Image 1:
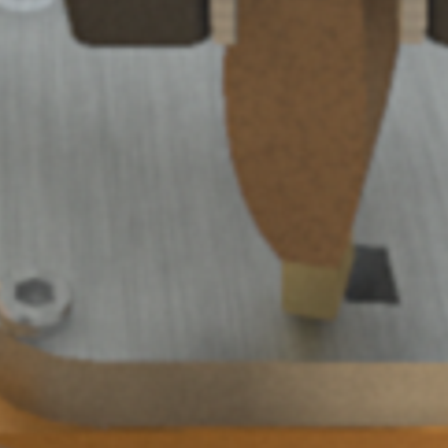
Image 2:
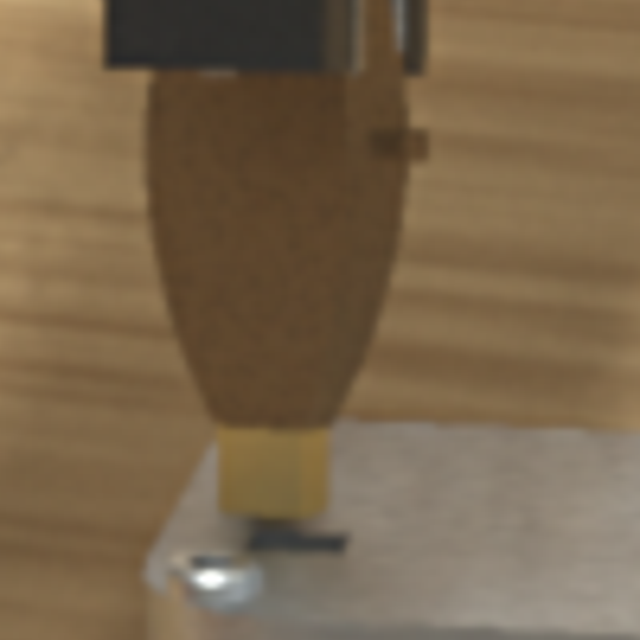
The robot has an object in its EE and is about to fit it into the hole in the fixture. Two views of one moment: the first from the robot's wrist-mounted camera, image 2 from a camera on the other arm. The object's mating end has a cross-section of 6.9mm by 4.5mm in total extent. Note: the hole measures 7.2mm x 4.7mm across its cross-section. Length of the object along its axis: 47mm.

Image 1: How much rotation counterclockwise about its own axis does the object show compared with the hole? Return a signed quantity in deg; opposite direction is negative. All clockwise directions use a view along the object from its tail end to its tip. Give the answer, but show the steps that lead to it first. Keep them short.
Across its tip, its midline runs from (291, 284) to (344, 292)
Matched to the hole, that would run from (291, 291) to (344, 285)
So it's rolled about 20° clockwise
Answer: -20
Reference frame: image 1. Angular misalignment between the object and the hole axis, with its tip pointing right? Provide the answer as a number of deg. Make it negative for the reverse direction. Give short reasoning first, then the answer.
Tip at (318, 288)
20 mm back along its center line: (318, 105)
If it were straight, that would be at (359, 101)
The difference has a component of 39.1 px left
At about 13.17 px/mm, that's 39.1 / 13.17 = 3.0 mm
Its tail end leans asin(3.0 / 20) = 9° that way, so its tip points right
Answer: +9
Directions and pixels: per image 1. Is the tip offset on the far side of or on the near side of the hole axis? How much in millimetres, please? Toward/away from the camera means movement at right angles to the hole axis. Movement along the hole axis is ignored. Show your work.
Image 1: tip at (318, 288), hole at (366, 274)
Image 2: tip at (273, 513), hole at (298, 542)
Let g be the gap along the axis, d the offset away from image 1's camera, and s the offset to the right in image 1
s ≈ -3.7 mm
In image 1 it looks -2.1 mm out along the axis: 0.74 g + 0.68 d + 0.01 s = -2.1
In image 2 it looks 2.2 mm out along the axis: 0.95 g - 0.13 d - 0.28 s = 2.2
Solving: g = 0.7 mm, d = -3.8 mm
Answer: 3.8 mm to the near side
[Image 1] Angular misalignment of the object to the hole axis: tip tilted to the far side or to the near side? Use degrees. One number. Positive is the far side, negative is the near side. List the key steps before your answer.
If it were straight, the object would be seen about 47° from end-on
It's seen about 44° from end-on
Its tail end leans 47 - 44 = 3° to the near side, so its tip points to the far side
Answer: +3
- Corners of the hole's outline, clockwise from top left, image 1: (333, 244), (386, 245), (400, 304), (345, 304)
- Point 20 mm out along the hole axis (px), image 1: (411, 90)
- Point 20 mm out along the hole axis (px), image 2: (300, 272)
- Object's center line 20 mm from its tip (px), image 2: (276, 241)
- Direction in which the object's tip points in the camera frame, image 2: [-0.02, 0.98, 0.20]
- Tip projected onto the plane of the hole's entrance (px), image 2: (273, 522)
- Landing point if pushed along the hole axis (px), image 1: (316, 294)
